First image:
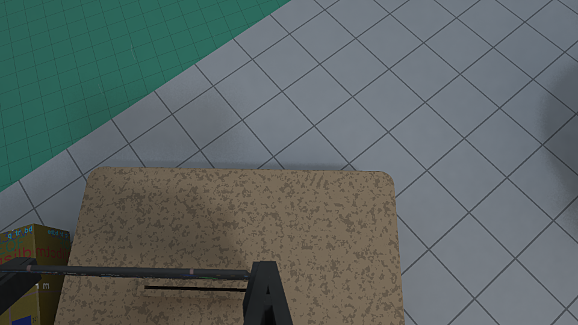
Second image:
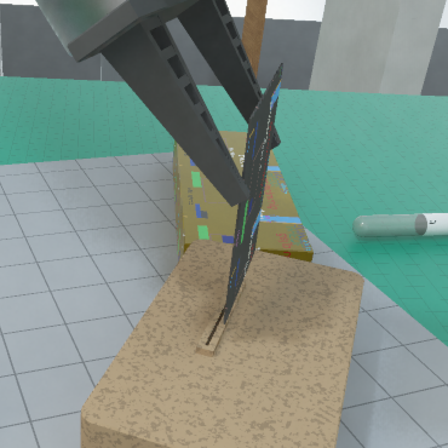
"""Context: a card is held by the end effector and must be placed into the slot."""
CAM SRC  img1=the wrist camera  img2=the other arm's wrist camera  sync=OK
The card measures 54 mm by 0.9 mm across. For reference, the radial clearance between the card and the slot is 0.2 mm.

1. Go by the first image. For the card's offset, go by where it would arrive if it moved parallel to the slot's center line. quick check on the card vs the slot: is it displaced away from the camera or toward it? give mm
away from the camera, 6.3 mm
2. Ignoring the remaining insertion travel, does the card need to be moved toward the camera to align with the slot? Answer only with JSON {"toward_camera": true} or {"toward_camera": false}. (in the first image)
{"toward_camera": true}
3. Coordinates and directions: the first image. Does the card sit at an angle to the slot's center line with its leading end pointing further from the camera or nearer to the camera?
Further
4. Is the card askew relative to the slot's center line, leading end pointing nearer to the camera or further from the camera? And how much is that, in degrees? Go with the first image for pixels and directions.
6 degrees further
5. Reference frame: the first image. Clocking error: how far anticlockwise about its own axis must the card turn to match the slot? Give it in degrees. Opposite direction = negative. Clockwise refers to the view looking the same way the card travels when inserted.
-1
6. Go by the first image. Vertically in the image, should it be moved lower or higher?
Lower
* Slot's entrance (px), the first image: x=207, y=289
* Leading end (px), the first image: x=186, y=277
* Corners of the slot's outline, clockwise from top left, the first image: x=146, y=285, x=270, y=289, x=269, y=292, x=146, y=288
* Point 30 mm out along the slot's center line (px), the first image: x=185, y=290
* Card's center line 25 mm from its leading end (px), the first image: x=171, y=276
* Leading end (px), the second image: x=240, y=285
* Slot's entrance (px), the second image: x=223, y=309
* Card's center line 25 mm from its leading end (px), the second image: x=247, y=236
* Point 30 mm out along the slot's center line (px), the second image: x=233, y=247
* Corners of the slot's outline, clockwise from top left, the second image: x=236, y=280, x=239, y=281, x=208, y=344, x=205, y=343
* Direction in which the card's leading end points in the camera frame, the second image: [-0.03, 0.79, 0.62]
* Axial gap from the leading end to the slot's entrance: 9.7 mm
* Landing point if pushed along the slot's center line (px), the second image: x=237, y=304
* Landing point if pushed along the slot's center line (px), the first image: x=194, y=278
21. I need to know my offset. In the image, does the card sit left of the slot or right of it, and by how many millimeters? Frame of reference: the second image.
Right of it, 5.2 mm
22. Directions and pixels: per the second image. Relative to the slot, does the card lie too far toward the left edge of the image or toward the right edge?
It lies too far toward the right edge.
